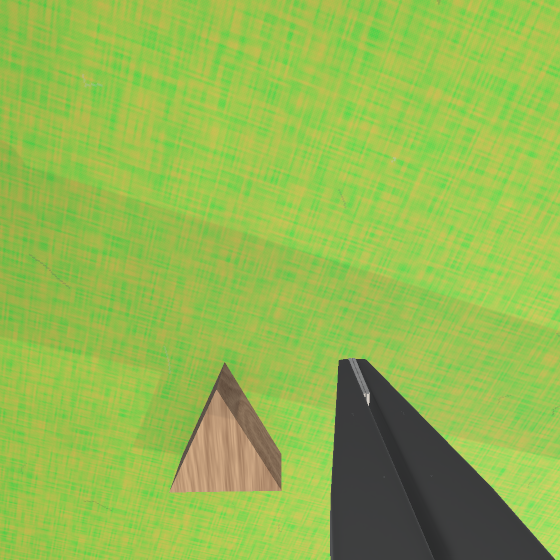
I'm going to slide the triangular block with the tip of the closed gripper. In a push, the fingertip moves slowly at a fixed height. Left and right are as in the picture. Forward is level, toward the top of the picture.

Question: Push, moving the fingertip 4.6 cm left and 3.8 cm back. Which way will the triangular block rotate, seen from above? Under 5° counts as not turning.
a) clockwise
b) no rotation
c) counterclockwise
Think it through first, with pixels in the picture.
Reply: The push goes from [351, 364] to [230, 448].
In the picture, it goes mostly left.
The center of mass is at [226, 441]. Projected to the push's height, it's at [224, 451].
The push's line passes through the center of mass.
Pushing left, through the center of mass, slides it with almost no turn.
Answer: b

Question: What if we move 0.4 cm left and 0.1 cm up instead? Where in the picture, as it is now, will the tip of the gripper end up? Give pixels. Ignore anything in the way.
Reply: [341, 365]

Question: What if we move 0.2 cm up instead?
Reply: [352, 367]
